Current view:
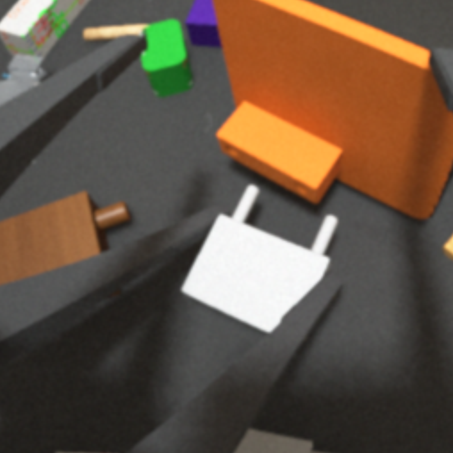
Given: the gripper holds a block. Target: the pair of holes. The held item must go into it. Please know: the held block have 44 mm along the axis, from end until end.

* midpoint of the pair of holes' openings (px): (265, 169)
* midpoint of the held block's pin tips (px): (292, 202)
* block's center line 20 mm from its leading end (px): (268, 254)
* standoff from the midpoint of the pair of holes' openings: 0.004 m
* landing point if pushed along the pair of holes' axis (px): (299, 192)

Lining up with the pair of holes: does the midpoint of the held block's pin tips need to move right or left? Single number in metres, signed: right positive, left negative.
-0.014

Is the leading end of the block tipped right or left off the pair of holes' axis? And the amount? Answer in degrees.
10° left

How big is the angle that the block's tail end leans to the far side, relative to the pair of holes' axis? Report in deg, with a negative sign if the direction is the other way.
+5

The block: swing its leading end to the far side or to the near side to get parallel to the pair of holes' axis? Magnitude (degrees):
5° to the far side

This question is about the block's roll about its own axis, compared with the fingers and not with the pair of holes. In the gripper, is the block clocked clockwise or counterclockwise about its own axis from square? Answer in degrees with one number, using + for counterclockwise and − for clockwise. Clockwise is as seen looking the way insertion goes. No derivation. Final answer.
-5

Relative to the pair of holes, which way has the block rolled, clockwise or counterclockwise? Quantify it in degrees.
1° counterclockwise

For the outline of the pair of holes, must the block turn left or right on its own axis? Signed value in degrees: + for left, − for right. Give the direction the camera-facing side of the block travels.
-1
